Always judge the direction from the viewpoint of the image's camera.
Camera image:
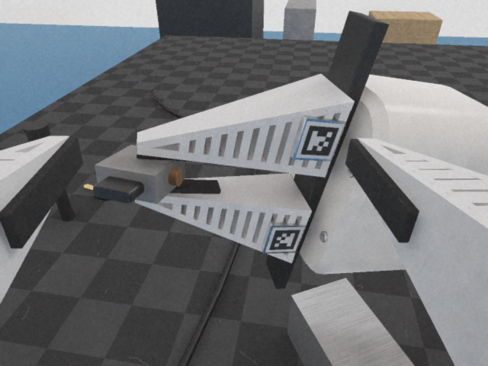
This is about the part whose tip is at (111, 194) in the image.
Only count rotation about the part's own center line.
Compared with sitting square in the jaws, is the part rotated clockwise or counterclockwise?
counterclockwise
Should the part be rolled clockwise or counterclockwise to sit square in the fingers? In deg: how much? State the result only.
clockwise, 11°
